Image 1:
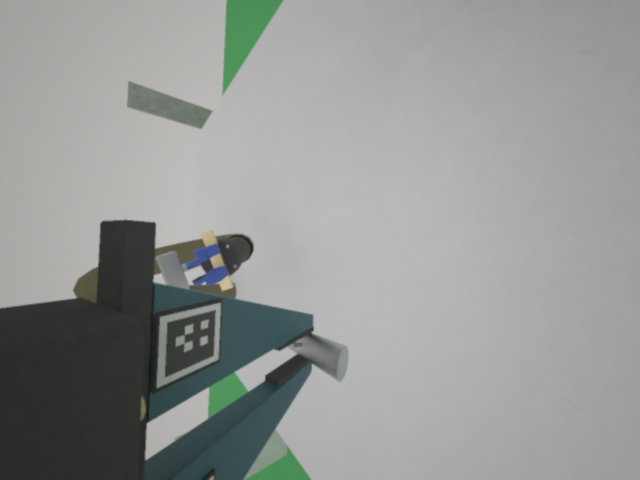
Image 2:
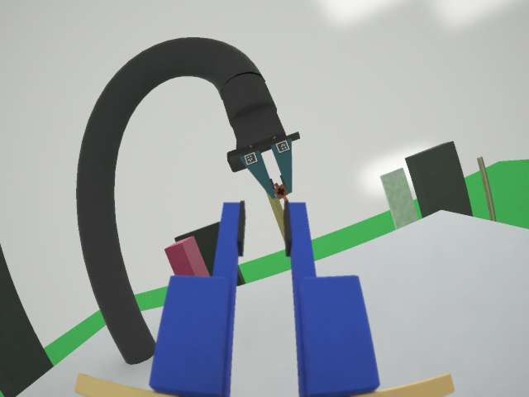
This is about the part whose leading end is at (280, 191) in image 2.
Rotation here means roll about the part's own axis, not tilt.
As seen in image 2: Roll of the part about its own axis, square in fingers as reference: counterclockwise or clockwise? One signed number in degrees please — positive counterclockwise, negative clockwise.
13
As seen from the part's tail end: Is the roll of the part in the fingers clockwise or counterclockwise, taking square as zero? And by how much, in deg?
13° clockwise
